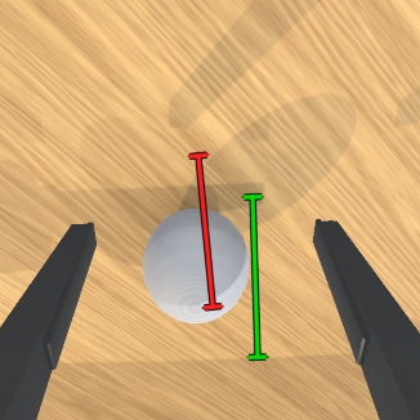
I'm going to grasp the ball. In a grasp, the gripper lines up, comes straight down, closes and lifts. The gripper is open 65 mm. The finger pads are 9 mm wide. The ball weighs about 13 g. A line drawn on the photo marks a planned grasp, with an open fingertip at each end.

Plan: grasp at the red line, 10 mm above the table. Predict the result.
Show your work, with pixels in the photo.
Open fingertips: (198, 155) and (212, 306)
Way in: clear.
The fingers overlap it by 24 mm from their tips.
Width at the pads: 33 mm
Once gripped, the pads press on it head-on.
Weight: about 13 g
Center of mass: (196, 262), 4 mm horizontally from the middle of where it's gripped
The pads can hold that.
Answer: It's held firmly, and lifts cleanly.
